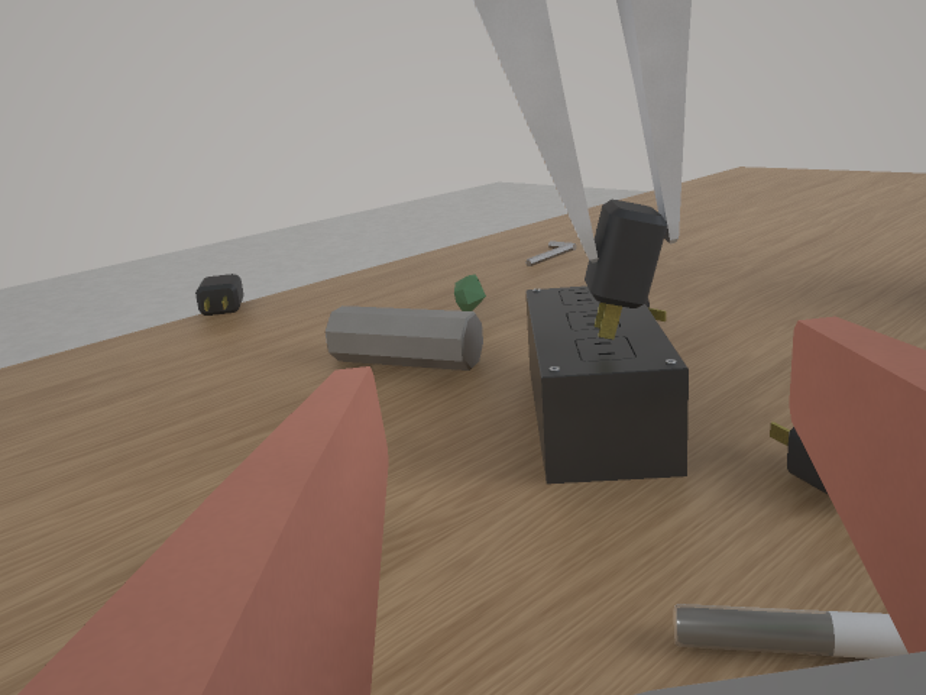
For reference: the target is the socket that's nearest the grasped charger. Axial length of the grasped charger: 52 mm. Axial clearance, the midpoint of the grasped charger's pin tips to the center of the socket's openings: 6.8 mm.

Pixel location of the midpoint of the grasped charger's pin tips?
(603, 333)
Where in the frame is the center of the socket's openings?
(604, 348)
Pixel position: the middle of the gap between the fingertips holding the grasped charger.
(631, 249)
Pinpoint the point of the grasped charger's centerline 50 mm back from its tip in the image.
(634, 211)
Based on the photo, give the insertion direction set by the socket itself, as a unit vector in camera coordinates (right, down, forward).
[0.08, 0.94, 0.33]
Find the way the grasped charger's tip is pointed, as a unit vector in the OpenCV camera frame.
[-0.18, 0.93, 0.33]
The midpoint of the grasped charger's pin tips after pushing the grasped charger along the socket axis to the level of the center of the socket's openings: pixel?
(603, 349)
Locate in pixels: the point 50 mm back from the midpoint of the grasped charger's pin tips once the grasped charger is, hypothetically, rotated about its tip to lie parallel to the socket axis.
(601, 209)
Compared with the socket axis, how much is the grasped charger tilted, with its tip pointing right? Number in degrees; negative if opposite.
-15
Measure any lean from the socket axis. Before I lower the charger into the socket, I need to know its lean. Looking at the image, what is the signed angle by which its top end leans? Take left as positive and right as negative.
-15°
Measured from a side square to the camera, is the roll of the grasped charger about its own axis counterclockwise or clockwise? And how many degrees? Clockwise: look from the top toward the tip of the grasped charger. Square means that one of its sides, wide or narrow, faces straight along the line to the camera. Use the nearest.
counterclockwise, 12°
